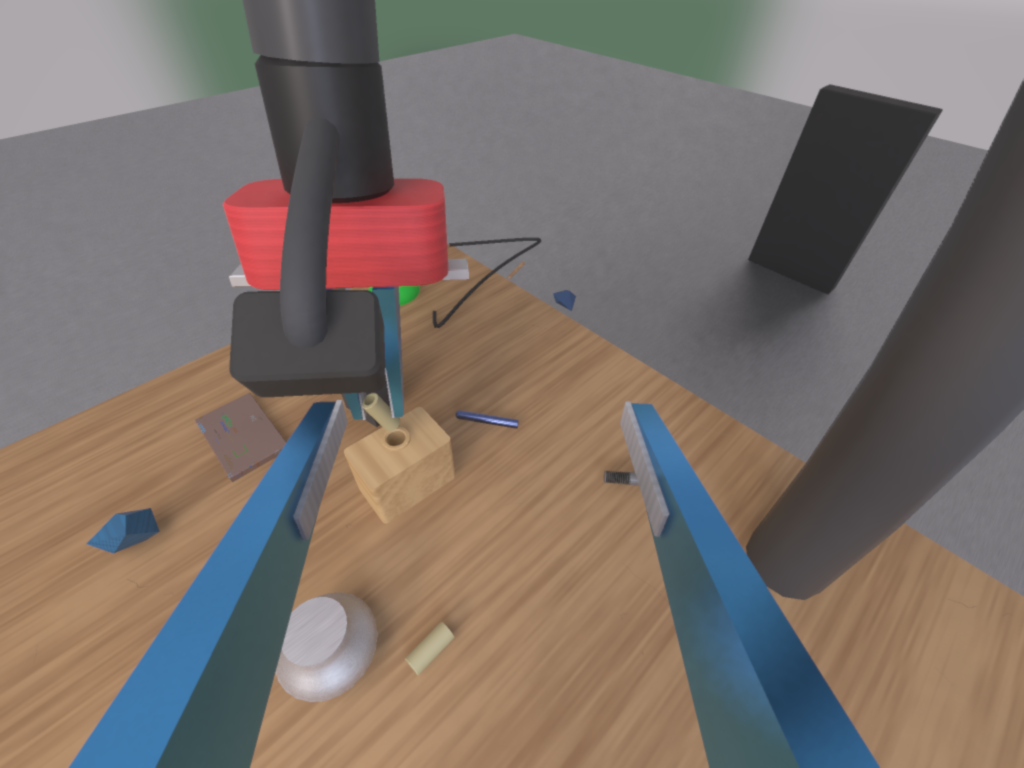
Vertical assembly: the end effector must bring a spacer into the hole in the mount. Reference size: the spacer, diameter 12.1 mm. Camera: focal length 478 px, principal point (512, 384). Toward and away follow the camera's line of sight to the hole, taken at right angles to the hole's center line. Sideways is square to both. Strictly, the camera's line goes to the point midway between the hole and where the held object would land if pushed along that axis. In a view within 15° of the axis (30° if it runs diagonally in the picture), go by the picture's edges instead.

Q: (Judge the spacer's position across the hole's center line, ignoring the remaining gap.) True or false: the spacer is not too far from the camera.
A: False
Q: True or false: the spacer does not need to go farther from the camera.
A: True
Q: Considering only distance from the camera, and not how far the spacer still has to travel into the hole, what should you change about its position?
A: Move it closer to the camera
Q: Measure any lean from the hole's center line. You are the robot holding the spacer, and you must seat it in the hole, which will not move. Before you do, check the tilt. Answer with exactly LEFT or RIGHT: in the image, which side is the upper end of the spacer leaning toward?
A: LEFT
